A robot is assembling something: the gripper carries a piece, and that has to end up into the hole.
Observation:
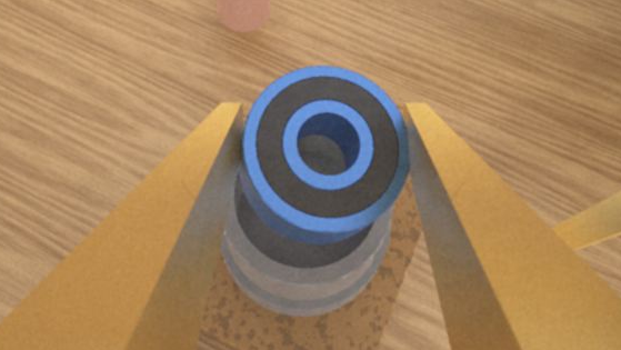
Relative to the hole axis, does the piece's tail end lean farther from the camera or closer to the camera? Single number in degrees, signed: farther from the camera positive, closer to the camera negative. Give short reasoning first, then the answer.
Bottom at [316, 163]
10 mm back along its center line: [323, 151]
If it were straight, that would be at [319, 145]
The difference has a component of 5.0 px closer to the camera
At about 4.33 px/mm, that's 5.0 / 4.33 = 1.2 mm
Its tail end leans asin(1.2 / 10) = 7° that way, so its bottom points farther from the camera
Answer: -7
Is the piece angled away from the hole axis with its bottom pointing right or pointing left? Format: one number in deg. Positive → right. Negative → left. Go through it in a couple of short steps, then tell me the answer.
Bottom at [316, 163]
10 mm back along its center line: [323, 151]
If it were straight, that would be at [319, 145]
The difference has a component of 5.4 px right
At about 4.64 px/mm, that's 5.4 / 4.64 = 1.2 mm
Its tail end leans asin(1.2 / 10) = 7° that way, so its bottom points left
Answer: -7
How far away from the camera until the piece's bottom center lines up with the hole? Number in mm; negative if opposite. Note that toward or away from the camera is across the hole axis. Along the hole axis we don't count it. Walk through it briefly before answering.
Bottom at [316, 163], hole at [306, 192]
Gap along the axis ≈ 14.2 mm
Pushed straight in, it lands at [313, 185]
Its miss has a component of 7.9 px farther from the camera
Scale that way ≈ 3.91 px/mm
Offset = 7.9 / 3.91 = 2.0 mm
Answer: -2.0
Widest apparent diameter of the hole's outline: 144 px
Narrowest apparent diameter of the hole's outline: 141 px
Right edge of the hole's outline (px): [378, 201]
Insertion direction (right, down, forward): [-0.06, 0.57, 0.82]
